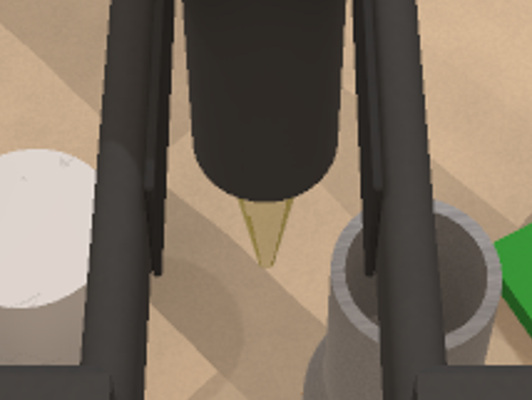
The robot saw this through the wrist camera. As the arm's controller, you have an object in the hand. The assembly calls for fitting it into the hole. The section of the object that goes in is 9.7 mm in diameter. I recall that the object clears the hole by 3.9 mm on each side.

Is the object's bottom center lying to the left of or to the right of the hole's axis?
left
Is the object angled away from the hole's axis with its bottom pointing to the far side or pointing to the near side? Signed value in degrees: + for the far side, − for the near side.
+1
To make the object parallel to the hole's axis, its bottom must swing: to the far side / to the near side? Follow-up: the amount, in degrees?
1° to the near side
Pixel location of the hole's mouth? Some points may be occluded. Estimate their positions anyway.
(416,271)
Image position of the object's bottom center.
(266,261)
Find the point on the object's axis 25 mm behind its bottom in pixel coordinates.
(265,155)
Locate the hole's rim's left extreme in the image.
(344,265)
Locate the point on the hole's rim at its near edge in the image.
(413,338)
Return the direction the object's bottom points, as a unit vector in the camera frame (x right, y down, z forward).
[0.01, 0.66, 0.75]
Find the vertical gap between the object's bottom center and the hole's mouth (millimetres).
1.2
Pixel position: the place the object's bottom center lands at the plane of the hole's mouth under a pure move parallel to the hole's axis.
(266,266)
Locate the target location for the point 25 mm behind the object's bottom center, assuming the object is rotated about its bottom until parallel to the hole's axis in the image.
(266,150)
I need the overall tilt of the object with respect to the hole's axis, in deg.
1
